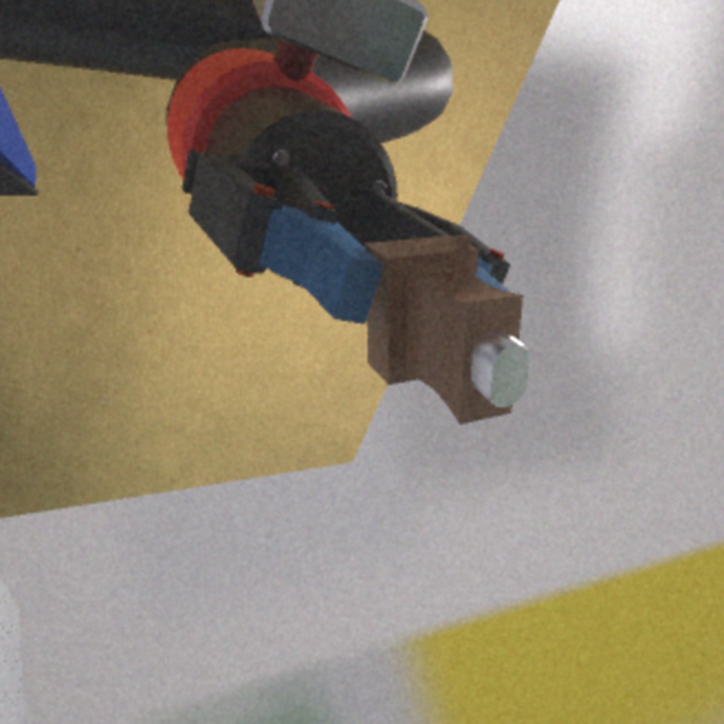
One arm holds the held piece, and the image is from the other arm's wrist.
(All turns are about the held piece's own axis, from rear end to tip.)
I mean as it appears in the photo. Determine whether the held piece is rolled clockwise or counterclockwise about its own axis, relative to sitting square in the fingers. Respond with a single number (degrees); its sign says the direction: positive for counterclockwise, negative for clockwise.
18
